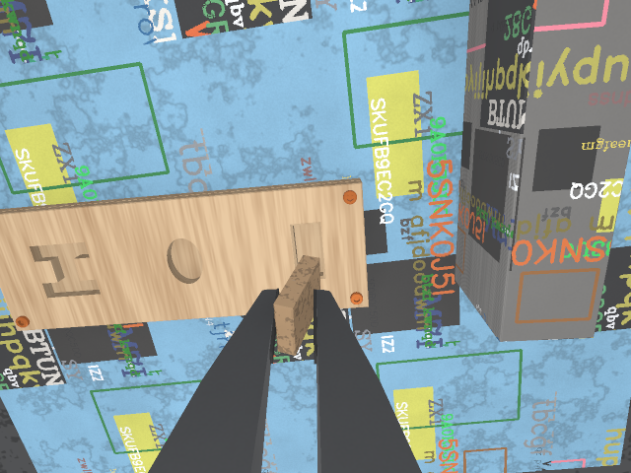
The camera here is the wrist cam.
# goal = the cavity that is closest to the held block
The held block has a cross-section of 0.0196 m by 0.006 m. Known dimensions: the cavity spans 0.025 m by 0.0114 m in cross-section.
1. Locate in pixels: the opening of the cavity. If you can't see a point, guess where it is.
(308, 252)

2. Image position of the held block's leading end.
(312, 278)

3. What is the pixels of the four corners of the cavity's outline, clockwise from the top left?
(292, 226), (318, 224), (323, 276), (298, 278)

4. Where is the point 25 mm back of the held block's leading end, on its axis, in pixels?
(286, 328)

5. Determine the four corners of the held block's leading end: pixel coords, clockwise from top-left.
(305, 255), (319, 258), (319, 299), (306, 297)

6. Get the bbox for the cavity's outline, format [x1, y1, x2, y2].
[292, 224, 323, 278]

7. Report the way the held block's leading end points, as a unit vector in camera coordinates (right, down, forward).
[0.31, -0.52, 0.80]

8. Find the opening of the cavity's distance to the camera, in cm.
17.5 cm

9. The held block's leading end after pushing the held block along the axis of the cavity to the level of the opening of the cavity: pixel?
(315, 241)

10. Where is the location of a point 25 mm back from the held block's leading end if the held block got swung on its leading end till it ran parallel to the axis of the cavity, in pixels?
(309, 315)

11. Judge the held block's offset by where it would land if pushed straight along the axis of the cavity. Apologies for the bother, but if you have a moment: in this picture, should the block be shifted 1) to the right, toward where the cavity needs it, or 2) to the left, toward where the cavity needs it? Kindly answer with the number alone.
2

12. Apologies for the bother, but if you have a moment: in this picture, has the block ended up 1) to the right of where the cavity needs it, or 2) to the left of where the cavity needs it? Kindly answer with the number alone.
1

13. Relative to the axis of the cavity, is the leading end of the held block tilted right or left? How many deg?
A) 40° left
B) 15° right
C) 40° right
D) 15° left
B

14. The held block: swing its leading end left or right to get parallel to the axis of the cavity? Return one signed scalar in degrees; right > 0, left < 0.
-15

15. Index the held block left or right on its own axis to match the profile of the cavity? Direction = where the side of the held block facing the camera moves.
Left

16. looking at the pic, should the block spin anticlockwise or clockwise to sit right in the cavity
anticlockwise

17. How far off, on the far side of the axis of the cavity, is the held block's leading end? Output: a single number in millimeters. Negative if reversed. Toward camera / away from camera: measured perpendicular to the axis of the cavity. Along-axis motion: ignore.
-5.3

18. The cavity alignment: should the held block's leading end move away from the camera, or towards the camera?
Away

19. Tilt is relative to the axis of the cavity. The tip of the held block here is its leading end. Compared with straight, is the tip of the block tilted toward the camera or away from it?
The tip is tilted 15° toward the camera.

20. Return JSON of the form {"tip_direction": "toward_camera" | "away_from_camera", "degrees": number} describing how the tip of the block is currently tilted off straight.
{"tip_direction": "toward_camera", "degrees": 15}

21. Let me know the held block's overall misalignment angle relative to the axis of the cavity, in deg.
21°
